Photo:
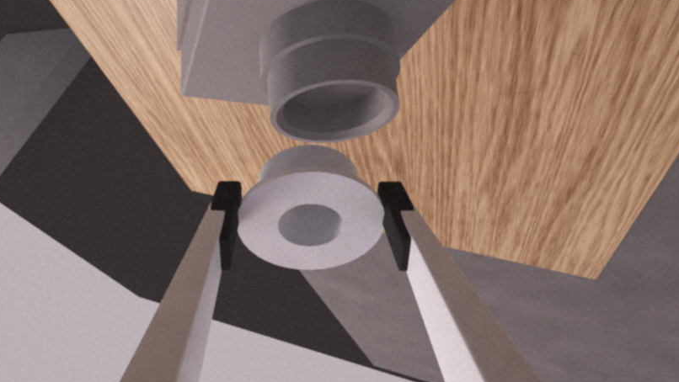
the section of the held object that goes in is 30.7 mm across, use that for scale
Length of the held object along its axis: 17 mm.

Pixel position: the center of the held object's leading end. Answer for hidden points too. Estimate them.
(308, 183)
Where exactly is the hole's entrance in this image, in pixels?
(334, 115)
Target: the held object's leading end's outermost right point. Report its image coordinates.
(359, 179)
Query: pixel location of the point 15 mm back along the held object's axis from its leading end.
(310, 220)
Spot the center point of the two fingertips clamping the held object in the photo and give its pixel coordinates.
(309, 194)
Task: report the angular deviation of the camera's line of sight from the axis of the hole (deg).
62°
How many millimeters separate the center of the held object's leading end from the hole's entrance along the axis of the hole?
18 mm
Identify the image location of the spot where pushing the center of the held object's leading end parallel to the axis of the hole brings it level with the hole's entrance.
(304, 129)
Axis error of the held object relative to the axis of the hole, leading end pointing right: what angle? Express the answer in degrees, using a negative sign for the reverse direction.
1
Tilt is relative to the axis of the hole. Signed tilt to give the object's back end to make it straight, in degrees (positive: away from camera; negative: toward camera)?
+26°
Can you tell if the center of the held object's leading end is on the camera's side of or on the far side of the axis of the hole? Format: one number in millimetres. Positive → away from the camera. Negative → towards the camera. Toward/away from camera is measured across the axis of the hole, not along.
7
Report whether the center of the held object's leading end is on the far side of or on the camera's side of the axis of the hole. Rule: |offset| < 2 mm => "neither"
far side
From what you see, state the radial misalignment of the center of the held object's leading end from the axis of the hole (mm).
12 mm
